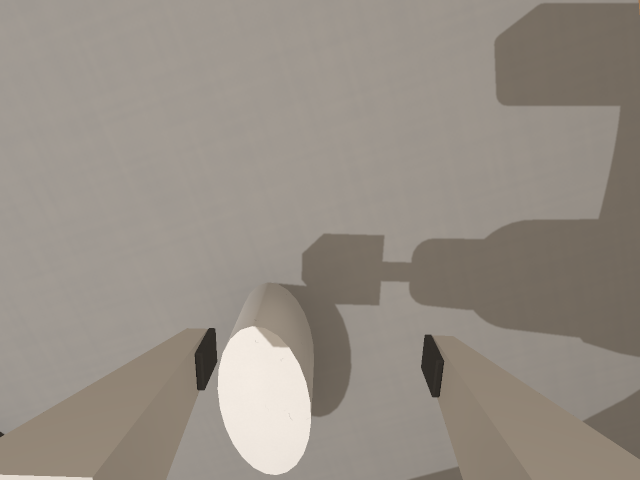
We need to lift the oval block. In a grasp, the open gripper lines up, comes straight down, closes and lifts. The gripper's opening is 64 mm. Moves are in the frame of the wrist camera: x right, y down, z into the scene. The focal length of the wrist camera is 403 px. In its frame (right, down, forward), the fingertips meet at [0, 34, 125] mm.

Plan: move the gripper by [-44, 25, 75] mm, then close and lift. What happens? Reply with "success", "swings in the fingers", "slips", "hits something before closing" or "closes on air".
hits something before closing

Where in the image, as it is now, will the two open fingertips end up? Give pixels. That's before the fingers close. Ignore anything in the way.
[166, 354] and [295, 358]

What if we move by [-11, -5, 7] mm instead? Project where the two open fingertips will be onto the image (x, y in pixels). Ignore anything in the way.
[188, 322] and [382, 328]

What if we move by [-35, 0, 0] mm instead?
[105, 344] and [310, 350]
